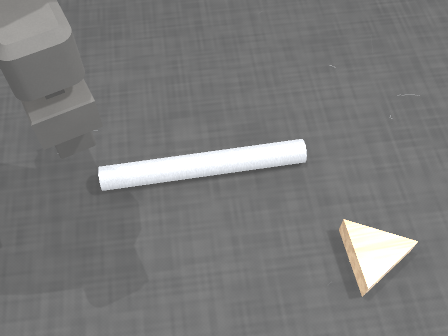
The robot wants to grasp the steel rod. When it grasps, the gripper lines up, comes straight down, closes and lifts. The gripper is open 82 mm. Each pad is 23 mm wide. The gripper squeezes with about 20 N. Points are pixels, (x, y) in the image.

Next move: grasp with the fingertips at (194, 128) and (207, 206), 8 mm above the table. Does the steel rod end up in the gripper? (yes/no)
yes
